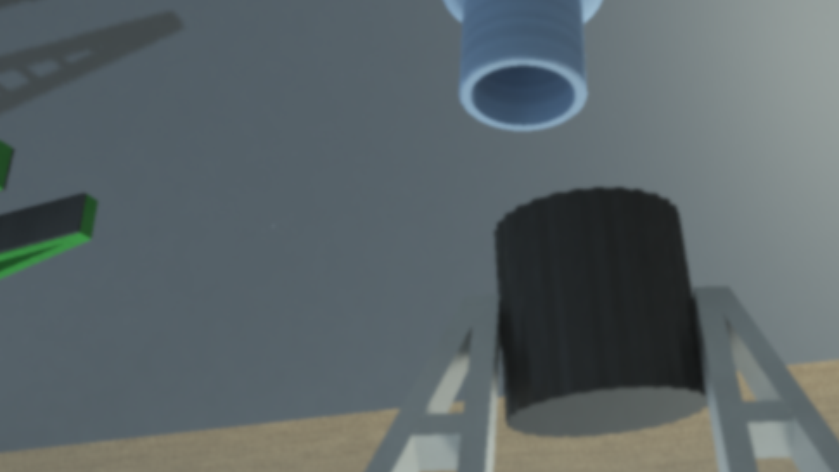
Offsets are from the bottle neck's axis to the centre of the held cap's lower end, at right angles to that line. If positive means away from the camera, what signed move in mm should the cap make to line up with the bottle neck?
+2 mm
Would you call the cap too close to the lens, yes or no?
Yes
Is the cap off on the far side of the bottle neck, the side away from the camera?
No
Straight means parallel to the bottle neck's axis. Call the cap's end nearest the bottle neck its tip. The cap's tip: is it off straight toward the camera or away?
Toward, by 5.2°.
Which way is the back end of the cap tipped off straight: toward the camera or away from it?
The back end is tipped away from the camera.
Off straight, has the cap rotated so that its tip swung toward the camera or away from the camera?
Toward the camera
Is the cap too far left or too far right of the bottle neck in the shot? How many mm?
Right, 8 mm
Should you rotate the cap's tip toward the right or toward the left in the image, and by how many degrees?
Toward the right, 3.8°
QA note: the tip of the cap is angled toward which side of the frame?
Left
